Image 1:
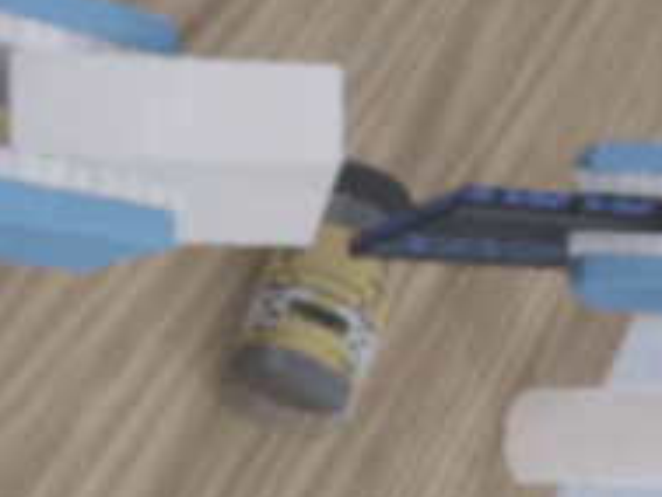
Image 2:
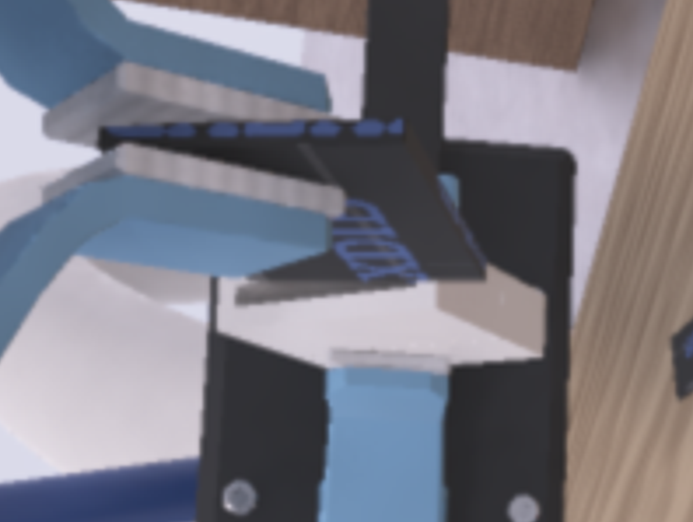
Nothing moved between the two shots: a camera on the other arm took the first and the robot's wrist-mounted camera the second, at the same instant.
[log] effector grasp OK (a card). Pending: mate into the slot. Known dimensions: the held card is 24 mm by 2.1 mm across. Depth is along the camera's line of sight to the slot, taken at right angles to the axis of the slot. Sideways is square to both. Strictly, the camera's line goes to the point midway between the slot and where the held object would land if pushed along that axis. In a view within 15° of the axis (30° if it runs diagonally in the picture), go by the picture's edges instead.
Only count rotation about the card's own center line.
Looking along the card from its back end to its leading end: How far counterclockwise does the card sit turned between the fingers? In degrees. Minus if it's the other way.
-2
